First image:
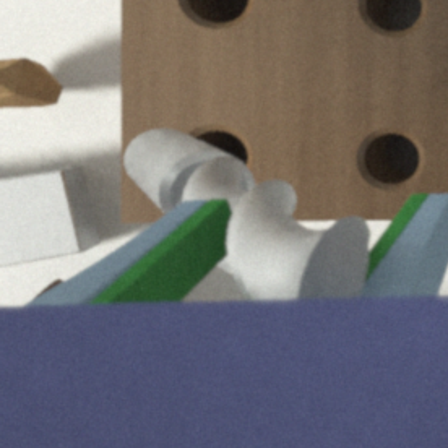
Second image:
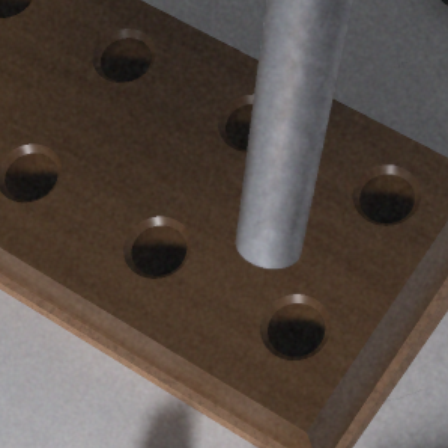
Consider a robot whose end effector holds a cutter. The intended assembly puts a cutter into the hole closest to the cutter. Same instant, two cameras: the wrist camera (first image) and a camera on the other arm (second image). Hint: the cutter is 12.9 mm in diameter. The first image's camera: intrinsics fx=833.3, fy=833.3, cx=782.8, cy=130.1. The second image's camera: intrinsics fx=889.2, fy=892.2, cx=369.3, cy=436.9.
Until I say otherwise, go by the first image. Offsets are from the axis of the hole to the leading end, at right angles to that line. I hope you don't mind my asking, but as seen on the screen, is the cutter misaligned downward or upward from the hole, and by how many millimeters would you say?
Upward, 1.9 mm

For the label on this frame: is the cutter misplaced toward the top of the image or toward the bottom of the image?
Top

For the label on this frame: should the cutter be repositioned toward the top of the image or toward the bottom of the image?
Bottom

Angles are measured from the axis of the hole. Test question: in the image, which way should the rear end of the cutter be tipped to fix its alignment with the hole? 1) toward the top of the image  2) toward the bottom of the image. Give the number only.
1

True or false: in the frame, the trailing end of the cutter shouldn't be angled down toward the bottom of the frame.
True

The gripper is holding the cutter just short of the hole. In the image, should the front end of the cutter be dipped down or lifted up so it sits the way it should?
down

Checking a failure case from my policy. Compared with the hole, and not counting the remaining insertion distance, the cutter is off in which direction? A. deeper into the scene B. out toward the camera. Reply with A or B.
B

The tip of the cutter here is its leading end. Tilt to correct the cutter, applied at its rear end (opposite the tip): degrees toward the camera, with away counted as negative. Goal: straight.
-26°

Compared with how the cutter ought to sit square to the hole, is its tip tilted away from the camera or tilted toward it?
Away from the camera

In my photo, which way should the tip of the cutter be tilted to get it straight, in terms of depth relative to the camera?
Toward the camera
